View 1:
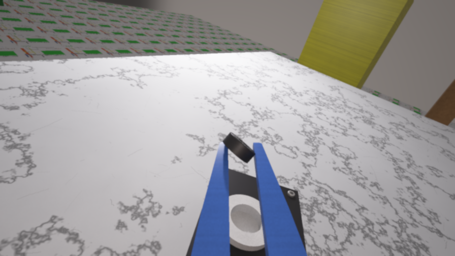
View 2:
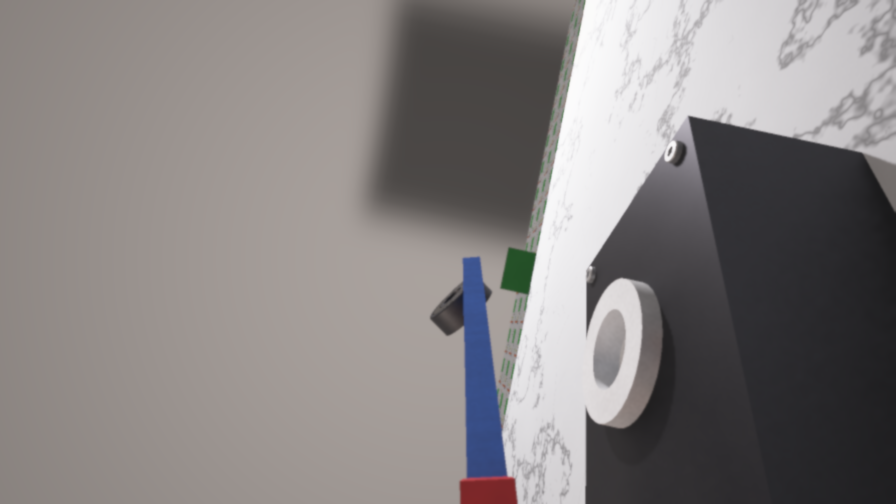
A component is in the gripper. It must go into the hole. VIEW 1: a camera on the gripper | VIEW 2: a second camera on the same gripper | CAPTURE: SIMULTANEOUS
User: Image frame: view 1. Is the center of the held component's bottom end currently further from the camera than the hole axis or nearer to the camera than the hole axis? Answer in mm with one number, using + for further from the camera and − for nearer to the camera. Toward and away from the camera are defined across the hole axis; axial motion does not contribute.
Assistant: 8.2
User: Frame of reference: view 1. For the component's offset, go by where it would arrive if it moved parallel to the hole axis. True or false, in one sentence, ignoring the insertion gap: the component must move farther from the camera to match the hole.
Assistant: False, it must not move farther from the camera.
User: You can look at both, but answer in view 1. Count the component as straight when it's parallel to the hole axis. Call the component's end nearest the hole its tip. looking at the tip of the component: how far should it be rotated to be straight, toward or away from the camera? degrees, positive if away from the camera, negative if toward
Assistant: +29°
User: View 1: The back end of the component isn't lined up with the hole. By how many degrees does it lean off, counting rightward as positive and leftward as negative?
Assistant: +19°
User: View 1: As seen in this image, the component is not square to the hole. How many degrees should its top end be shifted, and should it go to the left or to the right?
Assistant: 19 degrees, to the left
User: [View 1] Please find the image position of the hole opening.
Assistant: [246, 217]
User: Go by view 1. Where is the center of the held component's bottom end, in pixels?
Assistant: [235, 152]
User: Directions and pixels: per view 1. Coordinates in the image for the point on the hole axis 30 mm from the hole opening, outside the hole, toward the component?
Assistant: [266, 176]
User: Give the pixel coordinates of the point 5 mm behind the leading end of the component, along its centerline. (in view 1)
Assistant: [241, 144]
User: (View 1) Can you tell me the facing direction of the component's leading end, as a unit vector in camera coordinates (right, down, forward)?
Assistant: [-0.65, 0.75, 0.08]
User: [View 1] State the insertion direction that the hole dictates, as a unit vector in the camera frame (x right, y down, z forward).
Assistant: [-0.26, 0.82, 0.51]
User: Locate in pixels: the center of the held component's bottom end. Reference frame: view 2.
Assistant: [468, 312]
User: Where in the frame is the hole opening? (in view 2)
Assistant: [608, 348]
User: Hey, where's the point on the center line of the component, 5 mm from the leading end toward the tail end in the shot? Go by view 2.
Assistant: [455, 299]
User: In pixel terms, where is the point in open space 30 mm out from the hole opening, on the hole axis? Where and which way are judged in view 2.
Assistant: [473, 318]
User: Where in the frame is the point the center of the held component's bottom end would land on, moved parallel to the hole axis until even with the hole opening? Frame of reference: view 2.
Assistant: [581, 337]
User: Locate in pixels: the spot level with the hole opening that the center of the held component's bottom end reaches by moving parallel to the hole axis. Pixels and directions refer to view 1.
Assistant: [220, 192]
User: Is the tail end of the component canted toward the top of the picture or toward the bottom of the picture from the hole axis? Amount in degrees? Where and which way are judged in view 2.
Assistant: 33 deg up
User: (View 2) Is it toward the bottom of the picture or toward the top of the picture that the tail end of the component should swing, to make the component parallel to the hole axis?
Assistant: down
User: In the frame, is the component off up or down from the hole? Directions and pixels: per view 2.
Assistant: up
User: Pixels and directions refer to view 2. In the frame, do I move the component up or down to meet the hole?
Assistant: down
